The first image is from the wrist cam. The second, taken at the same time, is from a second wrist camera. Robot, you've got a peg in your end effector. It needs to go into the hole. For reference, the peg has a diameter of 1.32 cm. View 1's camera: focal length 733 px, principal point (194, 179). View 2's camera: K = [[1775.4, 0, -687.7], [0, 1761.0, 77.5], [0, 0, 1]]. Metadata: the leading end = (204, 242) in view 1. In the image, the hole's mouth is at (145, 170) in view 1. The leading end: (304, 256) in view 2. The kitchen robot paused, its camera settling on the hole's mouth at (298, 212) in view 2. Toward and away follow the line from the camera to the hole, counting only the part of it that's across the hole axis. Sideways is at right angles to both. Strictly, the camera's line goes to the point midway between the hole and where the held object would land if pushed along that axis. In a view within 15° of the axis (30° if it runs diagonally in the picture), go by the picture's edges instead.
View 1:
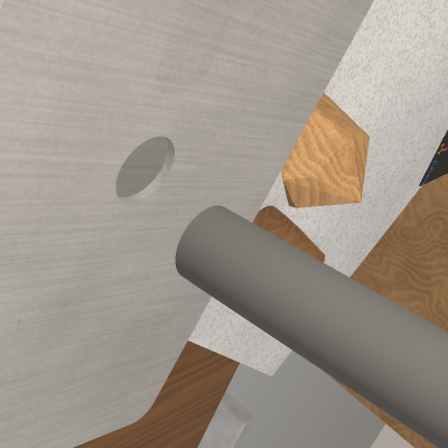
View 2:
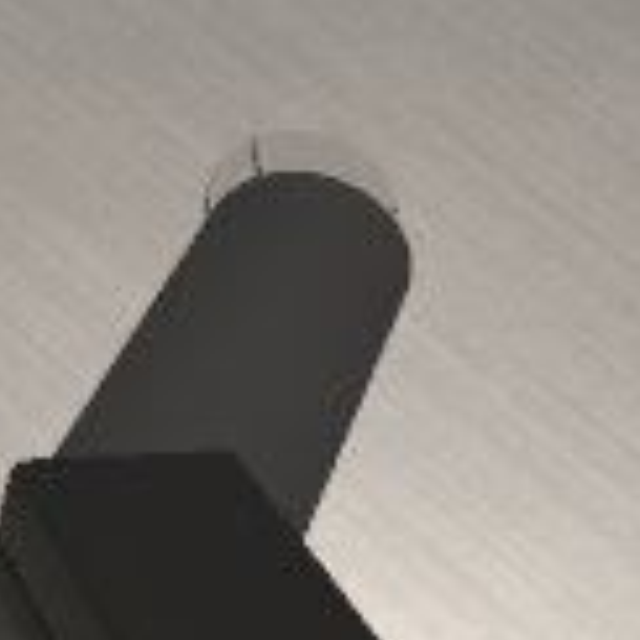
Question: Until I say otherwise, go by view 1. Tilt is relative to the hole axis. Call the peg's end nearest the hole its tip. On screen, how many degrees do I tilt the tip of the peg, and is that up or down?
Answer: 7°, up
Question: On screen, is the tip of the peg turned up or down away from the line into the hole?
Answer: down
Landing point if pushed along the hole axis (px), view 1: (134, 185)
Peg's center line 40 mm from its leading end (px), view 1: (423, 376)
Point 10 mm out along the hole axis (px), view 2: (277, 246)
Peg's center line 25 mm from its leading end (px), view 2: (213, 426)
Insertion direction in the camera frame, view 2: [0.60, -0.20, 0.78]
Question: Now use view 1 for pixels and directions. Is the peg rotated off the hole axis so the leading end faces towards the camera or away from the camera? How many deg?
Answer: Away, 7 degrees
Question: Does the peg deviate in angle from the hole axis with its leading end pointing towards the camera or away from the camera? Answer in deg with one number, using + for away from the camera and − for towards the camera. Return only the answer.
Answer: 7
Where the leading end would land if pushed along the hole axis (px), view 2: (340, 194)
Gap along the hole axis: 17.5 mm
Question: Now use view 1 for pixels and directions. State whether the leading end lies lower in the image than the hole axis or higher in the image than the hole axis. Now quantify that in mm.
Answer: Lower, 3.3 mm
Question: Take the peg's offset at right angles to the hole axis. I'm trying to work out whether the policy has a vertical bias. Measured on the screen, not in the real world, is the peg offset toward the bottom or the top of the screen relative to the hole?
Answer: Bottom
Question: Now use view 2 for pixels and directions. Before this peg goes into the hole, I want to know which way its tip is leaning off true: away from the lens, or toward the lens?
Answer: Toward the lens
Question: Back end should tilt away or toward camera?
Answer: toward
